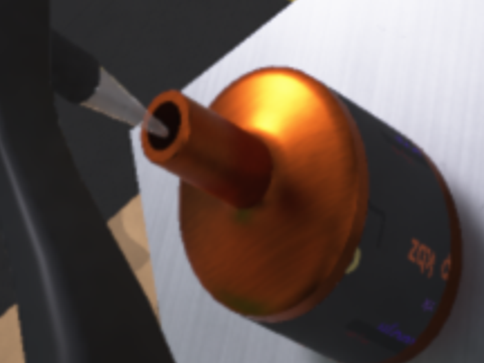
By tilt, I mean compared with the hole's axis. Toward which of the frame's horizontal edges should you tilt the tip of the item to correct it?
Toward the top edge

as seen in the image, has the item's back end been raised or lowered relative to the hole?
it's been raised.

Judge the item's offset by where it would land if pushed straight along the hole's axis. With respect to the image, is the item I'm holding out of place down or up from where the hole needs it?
down

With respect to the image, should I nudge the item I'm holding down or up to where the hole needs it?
up

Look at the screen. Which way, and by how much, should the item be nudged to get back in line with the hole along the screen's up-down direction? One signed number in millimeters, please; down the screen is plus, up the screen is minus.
-1.1 mm

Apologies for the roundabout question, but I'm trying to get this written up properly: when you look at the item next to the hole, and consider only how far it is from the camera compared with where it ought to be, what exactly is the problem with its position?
It's too close to the camera

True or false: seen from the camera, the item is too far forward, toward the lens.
True

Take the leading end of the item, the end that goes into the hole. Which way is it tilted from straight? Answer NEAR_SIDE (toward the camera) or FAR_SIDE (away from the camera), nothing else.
FAR_SIDE

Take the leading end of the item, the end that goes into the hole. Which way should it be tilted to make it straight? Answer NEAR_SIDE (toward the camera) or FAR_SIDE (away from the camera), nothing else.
NEAR_SIDE

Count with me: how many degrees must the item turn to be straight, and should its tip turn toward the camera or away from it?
5 degrees, toward the camera.
